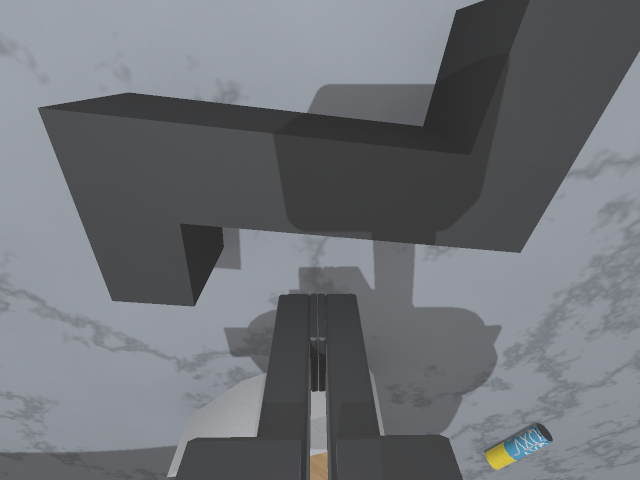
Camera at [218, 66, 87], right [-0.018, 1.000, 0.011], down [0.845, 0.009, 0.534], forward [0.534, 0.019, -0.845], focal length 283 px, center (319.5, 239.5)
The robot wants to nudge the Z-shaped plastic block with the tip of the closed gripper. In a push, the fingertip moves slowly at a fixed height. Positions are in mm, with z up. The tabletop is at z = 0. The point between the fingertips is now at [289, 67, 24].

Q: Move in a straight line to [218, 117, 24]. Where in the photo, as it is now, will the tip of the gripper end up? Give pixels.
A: [582, 65]

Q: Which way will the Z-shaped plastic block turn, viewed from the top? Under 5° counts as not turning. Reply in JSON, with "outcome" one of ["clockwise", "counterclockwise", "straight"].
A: {"outcome": "counterclockwise"}

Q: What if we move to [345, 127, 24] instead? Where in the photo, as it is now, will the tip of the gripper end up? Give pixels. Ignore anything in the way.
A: [454, 411]
